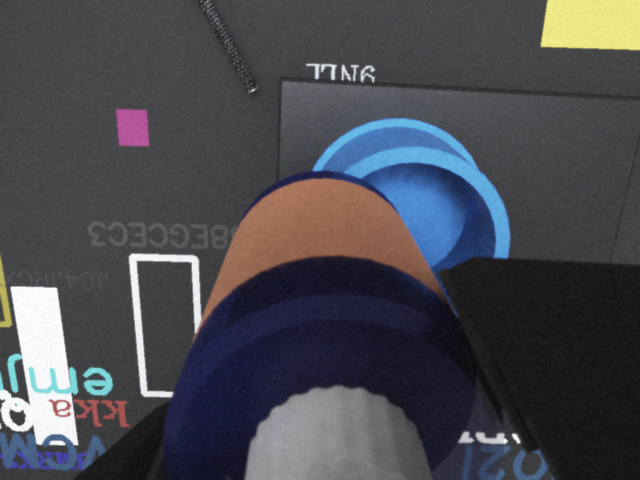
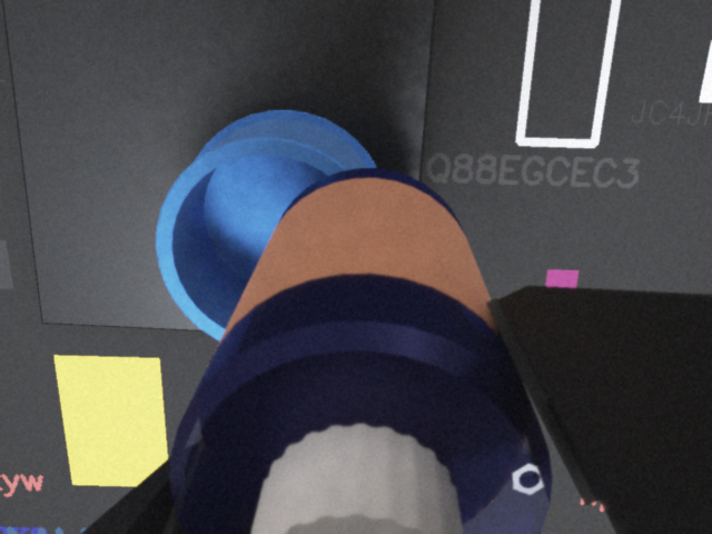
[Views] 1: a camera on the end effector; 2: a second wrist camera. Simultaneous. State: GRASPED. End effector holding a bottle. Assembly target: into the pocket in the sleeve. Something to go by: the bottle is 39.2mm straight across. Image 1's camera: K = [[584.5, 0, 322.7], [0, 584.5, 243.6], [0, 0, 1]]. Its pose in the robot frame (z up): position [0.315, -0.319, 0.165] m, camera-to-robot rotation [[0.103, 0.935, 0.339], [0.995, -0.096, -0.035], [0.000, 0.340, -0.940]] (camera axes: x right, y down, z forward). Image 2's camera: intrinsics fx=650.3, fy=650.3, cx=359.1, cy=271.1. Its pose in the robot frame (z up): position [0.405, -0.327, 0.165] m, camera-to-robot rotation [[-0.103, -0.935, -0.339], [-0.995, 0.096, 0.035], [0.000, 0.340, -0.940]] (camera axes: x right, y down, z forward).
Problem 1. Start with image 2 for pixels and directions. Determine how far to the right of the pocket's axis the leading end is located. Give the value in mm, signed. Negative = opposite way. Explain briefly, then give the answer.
Leading end at [368, 262], pocket at [270, 253]
Gap along the axis ≈ 5.1 mm
Pushed straight in, it lands at [368, 254]
Its miss has a component of 96.7 px to the right
Scale that way ≈ 4.85 px/mm
Offset = 96.7 / 4.85 = 19.9 mm
Answer: 19.9

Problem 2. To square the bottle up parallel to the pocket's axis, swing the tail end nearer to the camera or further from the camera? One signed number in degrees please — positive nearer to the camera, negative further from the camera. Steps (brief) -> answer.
Leading end at [368, 262]
50 mm back along its center line: [363, 400]
If it were straight, that would be at [373, 391]
The difference has a component of 10.4 px further from the camera
At about 6.91 px/mm, that's 10.4 / 6.91 = 1.5 mm
Its tail end leans asin(1.5 / 50) = 2° that way, so its leading end points nearer to the camera
Answer: 2

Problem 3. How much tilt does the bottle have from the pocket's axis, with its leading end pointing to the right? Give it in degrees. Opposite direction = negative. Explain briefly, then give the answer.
Leading end at [368, 262]
50 mm back along its center line: [363, 400]
If it were straight, that would be at [373, 391]
The difference has a component of 8.4 px to the left
At about 7.8 px/mm, that's 8.4 / 7.8 = 1.1 mm
Its tail end leans asin(1.1 / 50) = 1° that way, so its leading end points to the right
Answer: 1
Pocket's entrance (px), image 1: [408, 248]
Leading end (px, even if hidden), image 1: [321, 254]
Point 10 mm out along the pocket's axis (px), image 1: [414, 264]
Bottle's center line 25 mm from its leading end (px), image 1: [324, 300]
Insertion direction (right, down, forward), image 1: [0.00, -0.34, 0.94]
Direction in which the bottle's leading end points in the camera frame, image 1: [-0.03, -0.32, 0.95]
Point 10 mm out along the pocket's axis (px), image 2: [263, 269]
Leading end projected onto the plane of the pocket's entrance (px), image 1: [321, 247]

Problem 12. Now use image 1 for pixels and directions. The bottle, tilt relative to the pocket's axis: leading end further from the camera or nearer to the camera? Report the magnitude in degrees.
1° further

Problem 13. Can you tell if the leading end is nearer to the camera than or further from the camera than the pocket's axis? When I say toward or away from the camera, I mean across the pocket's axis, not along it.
Nearer
